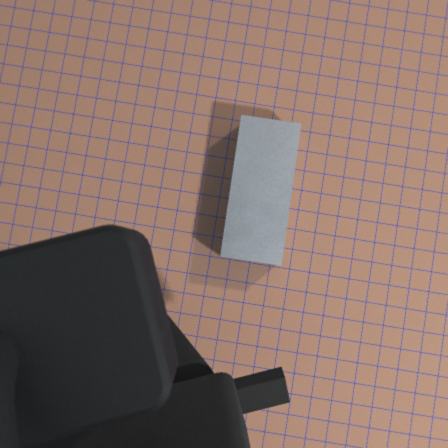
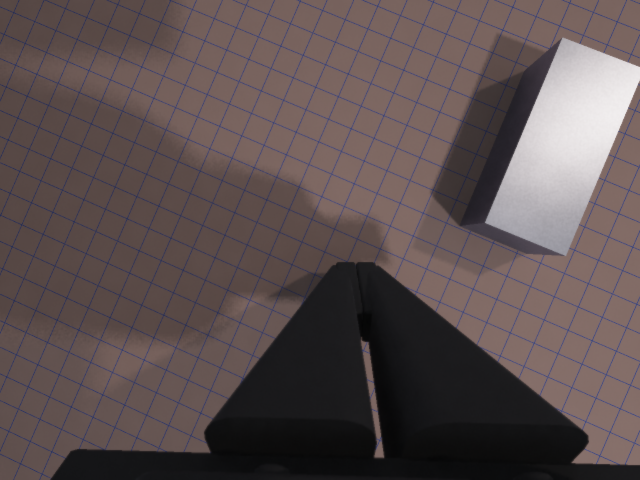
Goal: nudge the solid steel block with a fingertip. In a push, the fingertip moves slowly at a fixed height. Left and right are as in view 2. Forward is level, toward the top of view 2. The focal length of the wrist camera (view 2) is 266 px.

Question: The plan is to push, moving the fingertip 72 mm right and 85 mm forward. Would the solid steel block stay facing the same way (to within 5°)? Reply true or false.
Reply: false
